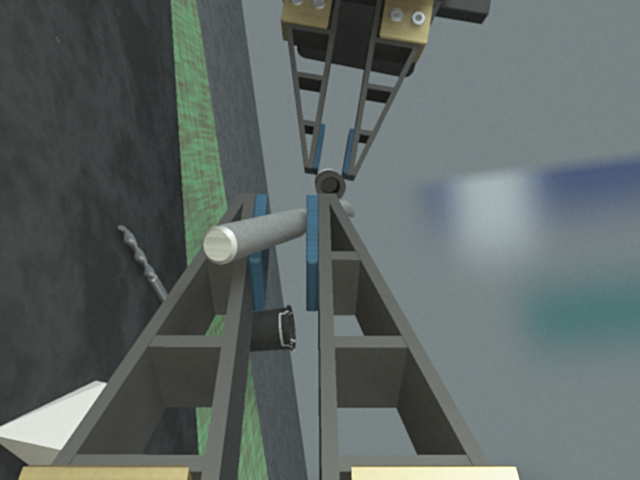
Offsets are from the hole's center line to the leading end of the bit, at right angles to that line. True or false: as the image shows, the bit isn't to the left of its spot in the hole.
True
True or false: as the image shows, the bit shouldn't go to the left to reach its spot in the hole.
False
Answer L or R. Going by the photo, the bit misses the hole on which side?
R
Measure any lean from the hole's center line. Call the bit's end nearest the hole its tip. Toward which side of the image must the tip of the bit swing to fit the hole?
Left
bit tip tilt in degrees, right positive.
18
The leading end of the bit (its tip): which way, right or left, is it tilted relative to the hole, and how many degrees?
Right, 18°
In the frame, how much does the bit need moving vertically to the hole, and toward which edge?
1.6 mm, toward the top edge
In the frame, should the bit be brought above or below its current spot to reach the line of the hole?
Above
